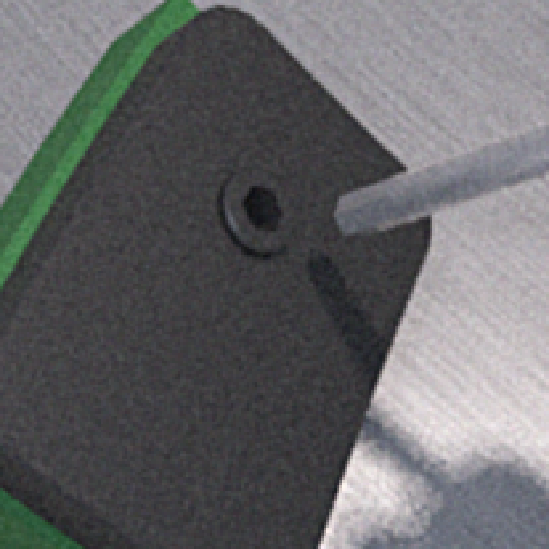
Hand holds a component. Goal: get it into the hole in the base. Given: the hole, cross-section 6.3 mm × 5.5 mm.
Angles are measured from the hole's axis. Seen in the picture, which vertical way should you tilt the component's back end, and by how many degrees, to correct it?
Up, 4.2°
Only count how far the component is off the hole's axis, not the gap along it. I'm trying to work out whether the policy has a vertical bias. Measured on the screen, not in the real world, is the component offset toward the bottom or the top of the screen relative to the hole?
Bottom
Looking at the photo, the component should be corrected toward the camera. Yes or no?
Yes
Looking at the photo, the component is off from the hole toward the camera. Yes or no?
No
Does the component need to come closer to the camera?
Yes.
